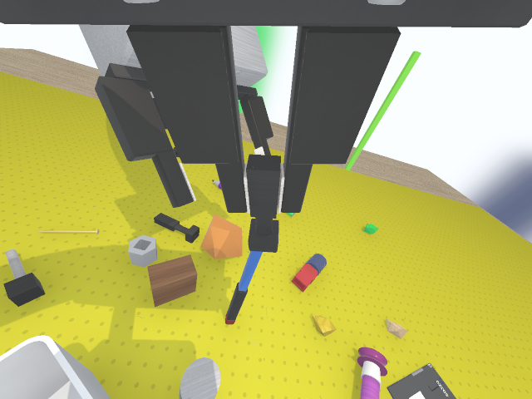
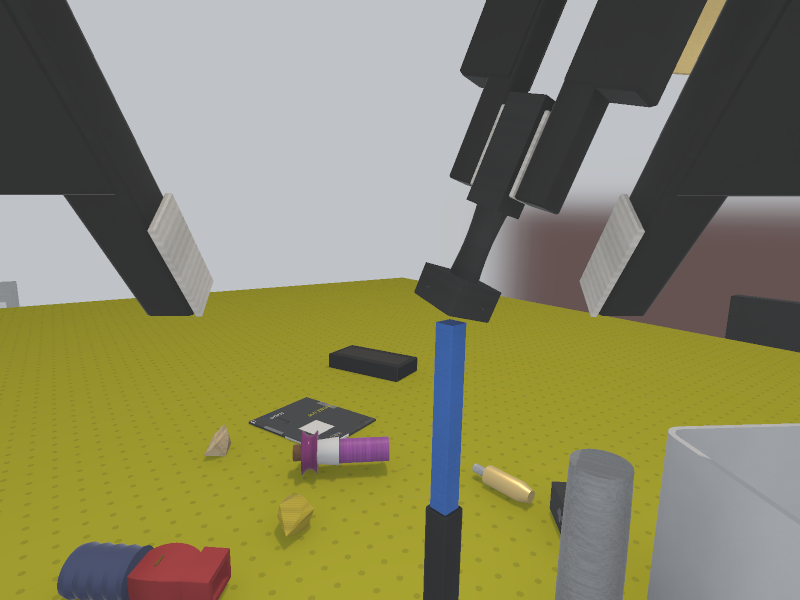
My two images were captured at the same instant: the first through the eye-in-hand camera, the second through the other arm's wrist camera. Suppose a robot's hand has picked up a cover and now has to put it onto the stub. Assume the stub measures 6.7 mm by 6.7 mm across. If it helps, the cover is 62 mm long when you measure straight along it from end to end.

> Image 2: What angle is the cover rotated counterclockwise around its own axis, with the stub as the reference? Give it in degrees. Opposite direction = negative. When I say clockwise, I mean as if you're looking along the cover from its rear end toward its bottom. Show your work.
Across its bottom, its midline runs from (433, 296) to (470, 320)
Matched to the stub, that would run from (430, 295) to (472, 320)
So it's rolled about 8° clockwise
=> -8
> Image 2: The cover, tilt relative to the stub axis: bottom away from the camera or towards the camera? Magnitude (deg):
1 degree away
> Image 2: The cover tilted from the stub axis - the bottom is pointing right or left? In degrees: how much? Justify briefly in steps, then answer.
Bottom at (450, 307)
50 mm back along its center line: (519, 144)
If it were straight, that would be at (457, 133)
The difference has a component of 62.5 px right
At about 3.63 px/mm, that's 62.5 / 3.63 = 17.2 mm
Its rear end leans asin(17.2 / 50) = 20° that way, so its bottom points left
=> 20 degrees left
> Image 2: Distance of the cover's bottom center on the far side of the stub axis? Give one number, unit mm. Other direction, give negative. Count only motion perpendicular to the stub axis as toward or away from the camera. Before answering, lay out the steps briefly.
Image 2: bottom at (450, 307), stub at (451, 322)
Image 1: bottom at (264, 239), stub at (260, 241)
Let g be the gap along the axis, d the offset away from image 2's camera, and s the offset to the right in image 2
s ≈ -0.3 mm
In image 2 it looks 4.4 mm out along the axis: 0.98 g + 0.22 d = 4.4
In image 1 it looks 1.7 mm across the axis (right is positive): 0.87 d - 0.5 s = 1.7
Solving: g = 4.1 mm, d = 1.8 mm
=> 1.8
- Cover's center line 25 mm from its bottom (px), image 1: (264, 217)
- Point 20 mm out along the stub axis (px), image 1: (268, 220)
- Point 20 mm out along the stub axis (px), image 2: (453, 255)
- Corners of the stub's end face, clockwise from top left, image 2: (435, 322), (449, 319), (466, 322), (452, 326)
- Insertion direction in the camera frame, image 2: [-0.02, 0.98, 0.17]
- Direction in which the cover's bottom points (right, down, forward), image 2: [-0.36, 0.91, 0.22]
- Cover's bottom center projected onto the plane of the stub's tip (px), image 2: (450, 321)
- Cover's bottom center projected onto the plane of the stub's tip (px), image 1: (262, 243)
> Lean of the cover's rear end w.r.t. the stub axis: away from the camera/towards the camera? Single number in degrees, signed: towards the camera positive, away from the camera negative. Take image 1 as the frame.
17
